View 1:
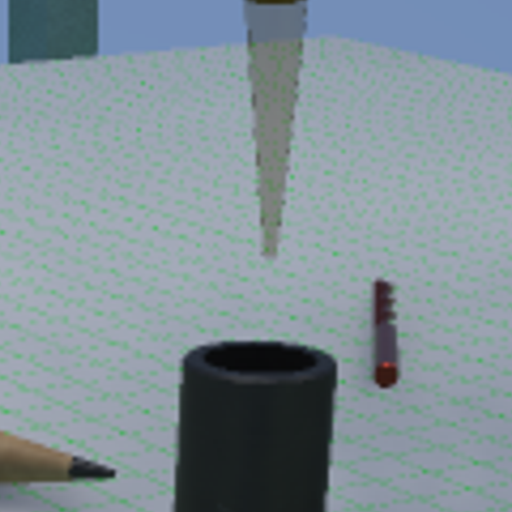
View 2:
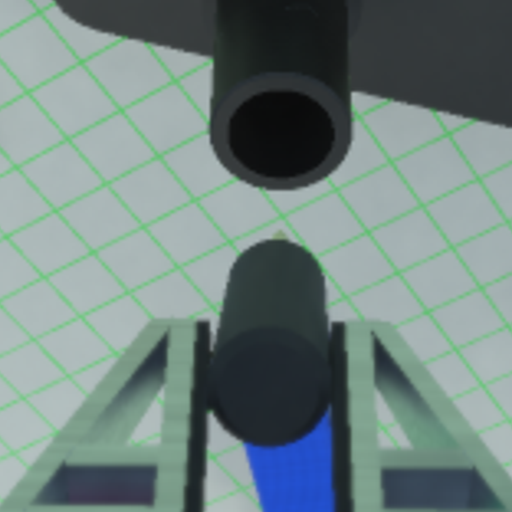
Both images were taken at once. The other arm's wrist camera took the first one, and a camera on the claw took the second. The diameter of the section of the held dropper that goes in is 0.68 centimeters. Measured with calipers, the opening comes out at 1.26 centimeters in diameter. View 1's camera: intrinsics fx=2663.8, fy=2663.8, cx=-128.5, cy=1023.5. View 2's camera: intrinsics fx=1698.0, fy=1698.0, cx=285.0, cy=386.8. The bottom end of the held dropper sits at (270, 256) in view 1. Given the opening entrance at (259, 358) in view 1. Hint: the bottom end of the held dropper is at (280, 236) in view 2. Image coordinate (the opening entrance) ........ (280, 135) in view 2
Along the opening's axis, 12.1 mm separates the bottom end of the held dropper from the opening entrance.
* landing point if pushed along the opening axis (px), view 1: (262, 371)
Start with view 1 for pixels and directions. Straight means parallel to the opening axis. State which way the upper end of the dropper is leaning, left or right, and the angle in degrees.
Left, 2 degrees
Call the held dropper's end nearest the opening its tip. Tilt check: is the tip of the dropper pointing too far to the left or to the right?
right
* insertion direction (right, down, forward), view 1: [0.00, 0.88, 0.48]
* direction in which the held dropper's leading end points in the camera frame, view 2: [0.01, -0.26, 0.97]
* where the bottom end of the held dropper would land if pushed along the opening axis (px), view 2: (280, 172)
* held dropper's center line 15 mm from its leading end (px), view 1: (273, 113)
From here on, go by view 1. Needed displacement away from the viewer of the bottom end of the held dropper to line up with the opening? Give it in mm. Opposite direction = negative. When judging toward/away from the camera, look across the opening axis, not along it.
+5.4
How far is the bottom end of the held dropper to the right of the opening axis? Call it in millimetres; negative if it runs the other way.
+0.4
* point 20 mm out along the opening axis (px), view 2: (280, 241)
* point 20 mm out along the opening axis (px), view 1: (272, 169)
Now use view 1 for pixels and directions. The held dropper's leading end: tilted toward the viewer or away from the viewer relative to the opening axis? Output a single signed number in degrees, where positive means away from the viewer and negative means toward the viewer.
-28
